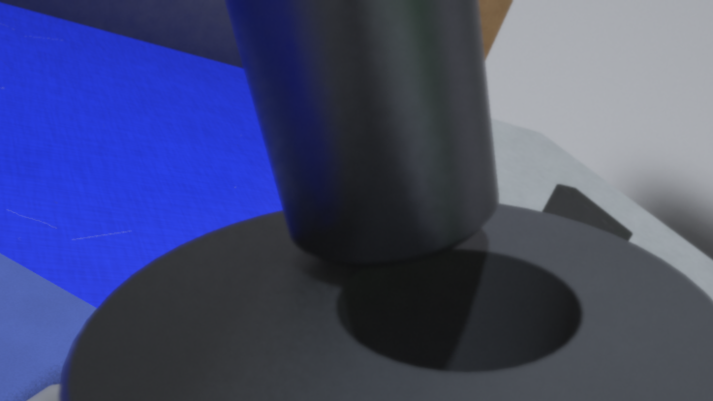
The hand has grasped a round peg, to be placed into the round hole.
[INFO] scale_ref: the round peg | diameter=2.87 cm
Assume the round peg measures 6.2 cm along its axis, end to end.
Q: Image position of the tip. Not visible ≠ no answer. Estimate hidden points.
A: [395, 222]
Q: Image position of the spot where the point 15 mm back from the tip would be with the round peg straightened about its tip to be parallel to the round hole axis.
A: [394, 113]
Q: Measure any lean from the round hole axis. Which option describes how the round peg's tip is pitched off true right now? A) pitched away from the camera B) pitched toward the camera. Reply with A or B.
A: A
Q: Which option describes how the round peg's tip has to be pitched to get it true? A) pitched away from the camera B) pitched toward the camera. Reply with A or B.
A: B
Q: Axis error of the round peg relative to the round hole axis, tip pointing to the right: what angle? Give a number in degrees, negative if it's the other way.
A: 9
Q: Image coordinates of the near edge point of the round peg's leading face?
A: [392, 266]
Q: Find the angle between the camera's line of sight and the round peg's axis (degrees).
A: 64
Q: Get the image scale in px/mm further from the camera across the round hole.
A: 4.1
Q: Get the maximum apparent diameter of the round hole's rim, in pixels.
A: 246
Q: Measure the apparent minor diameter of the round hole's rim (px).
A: 123
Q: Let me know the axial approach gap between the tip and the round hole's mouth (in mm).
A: 4.1
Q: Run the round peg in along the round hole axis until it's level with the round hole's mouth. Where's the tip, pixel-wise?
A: [395, 249]
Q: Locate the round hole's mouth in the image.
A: [458, 301]
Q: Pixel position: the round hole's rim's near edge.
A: [463, 372]
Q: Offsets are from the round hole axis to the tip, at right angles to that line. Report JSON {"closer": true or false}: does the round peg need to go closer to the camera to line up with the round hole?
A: {"closer": true}
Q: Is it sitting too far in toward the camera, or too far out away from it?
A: Too far out away from it
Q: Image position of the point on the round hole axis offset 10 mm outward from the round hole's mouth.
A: [461, 226]
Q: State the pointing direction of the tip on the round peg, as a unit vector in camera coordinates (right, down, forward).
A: [0.16, 0.85, 0.51]
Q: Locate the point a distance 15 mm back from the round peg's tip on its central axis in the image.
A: [375, 116]
